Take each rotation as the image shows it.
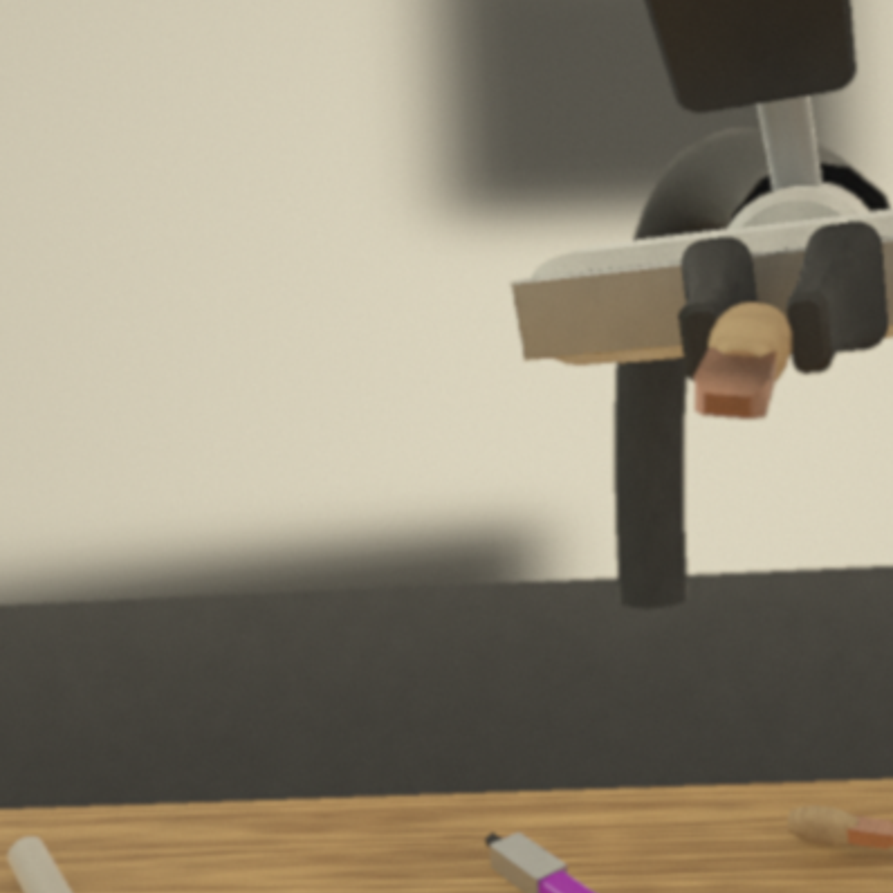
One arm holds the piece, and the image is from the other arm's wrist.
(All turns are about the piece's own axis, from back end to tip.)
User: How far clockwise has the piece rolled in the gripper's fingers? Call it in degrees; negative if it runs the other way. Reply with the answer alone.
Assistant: 10
